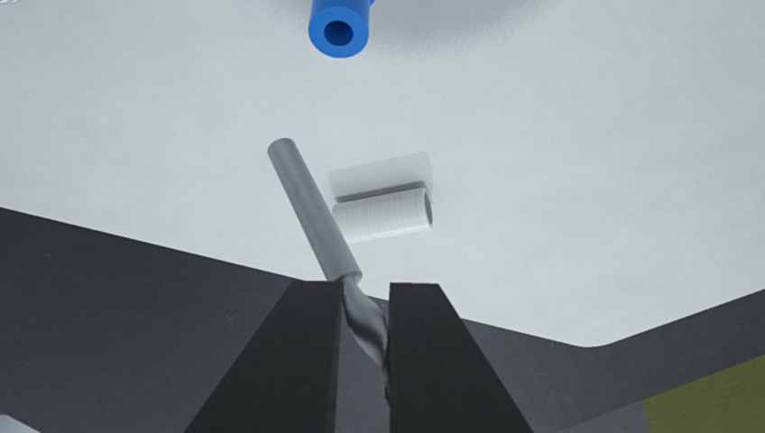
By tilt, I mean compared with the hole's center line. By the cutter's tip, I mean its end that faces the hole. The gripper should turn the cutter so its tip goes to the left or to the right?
So the tip goes to the right.
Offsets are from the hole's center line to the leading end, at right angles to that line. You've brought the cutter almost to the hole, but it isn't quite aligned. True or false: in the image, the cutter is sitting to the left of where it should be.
True
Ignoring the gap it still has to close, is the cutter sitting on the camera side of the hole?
No
